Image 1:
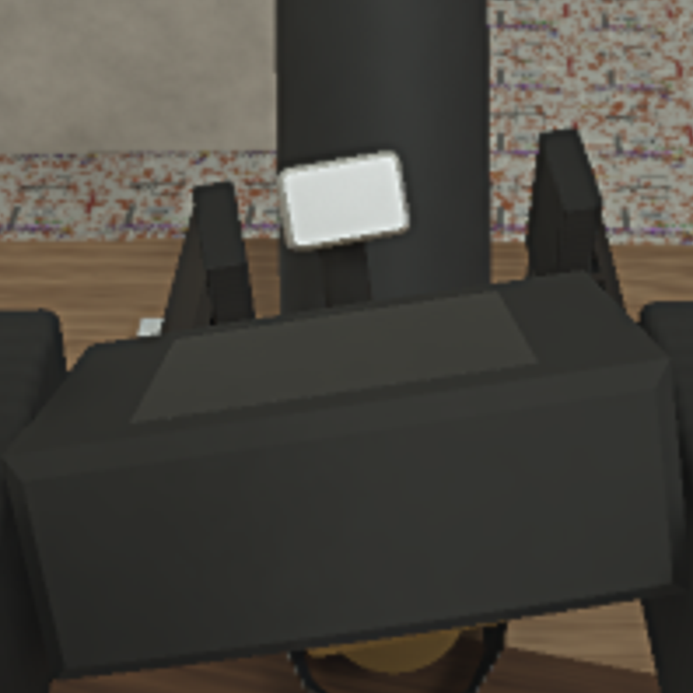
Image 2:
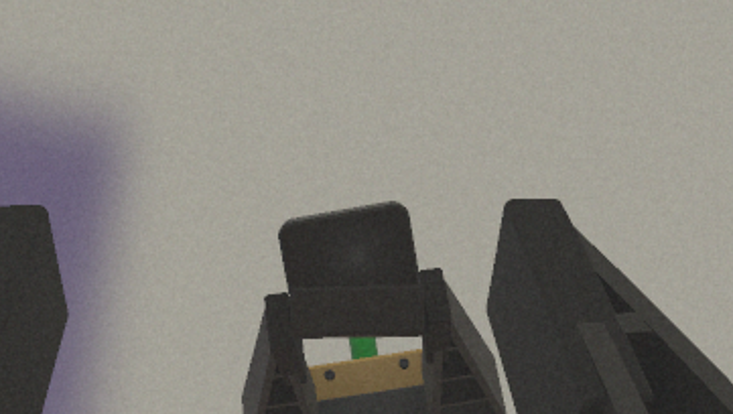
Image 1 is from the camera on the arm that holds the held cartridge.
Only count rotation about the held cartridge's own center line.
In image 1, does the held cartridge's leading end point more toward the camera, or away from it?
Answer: away
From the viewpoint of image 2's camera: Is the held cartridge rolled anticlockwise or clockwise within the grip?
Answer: clockwise
